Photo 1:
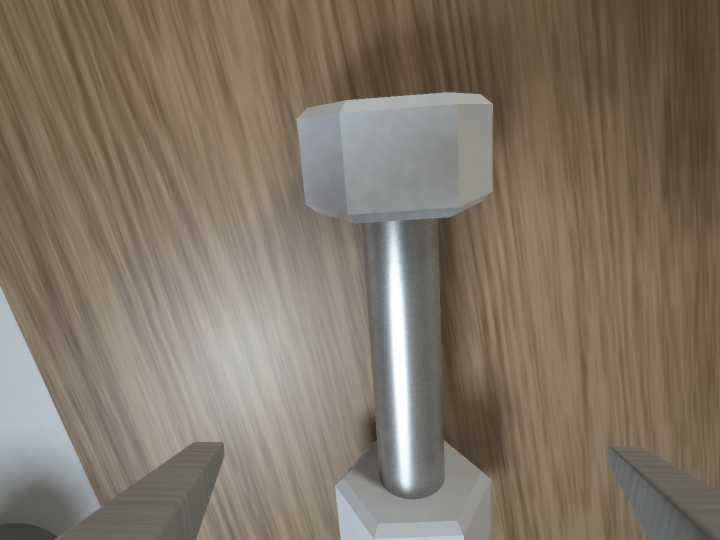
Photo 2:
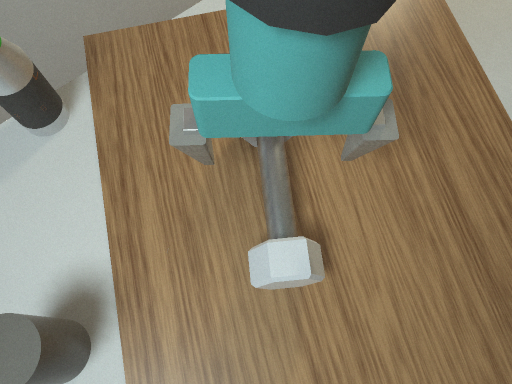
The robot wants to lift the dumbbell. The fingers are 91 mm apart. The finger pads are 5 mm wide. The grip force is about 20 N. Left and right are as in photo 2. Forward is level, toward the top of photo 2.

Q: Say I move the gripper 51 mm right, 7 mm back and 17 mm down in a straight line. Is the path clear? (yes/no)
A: yes
